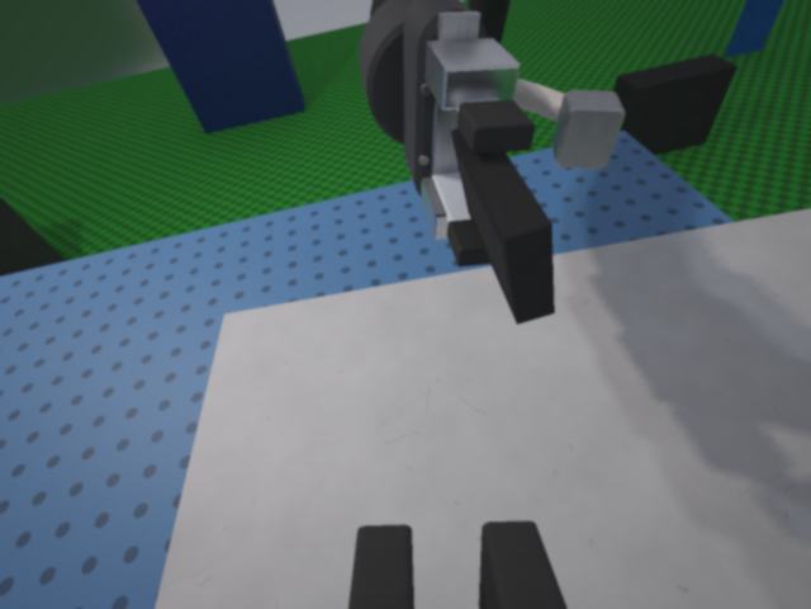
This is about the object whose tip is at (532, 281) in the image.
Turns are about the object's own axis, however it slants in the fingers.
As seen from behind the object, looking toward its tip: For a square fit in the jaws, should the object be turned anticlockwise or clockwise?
Anticlockwise
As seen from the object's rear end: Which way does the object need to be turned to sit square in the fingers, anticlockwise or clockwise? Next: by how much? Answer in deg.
17° anticlockwise
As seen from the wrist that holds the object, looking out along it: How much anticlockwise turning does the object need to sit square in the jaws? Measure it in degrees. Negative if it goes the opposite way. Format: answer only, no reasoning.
+17
